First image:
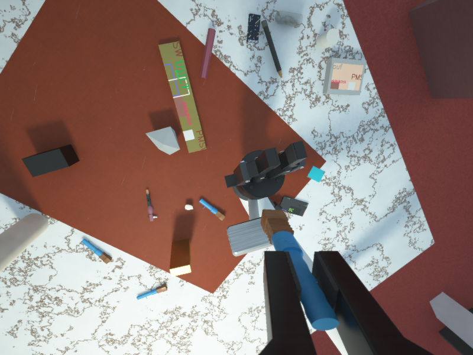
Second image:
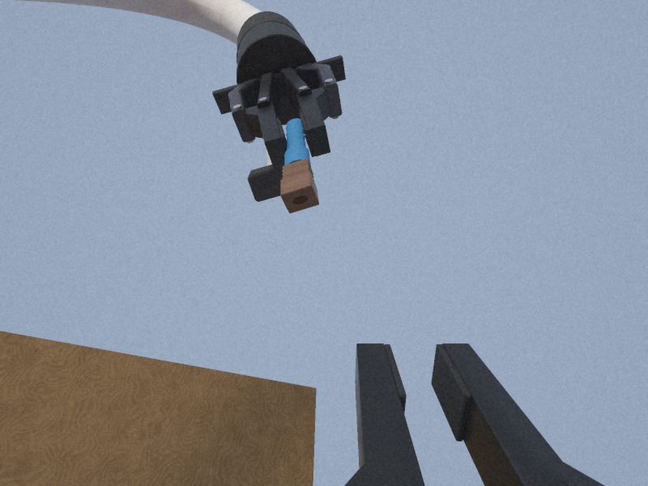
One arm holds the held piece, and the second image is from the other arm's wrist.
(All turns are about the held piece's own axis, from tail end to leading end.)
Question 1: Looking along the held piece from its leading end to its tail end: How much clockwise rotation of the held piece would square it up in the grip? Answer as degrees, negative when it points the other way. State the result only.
+6
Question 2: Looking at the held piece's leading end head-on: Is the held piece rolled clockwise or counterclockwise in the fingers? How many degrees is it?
Counterclockwise, 6 degrees
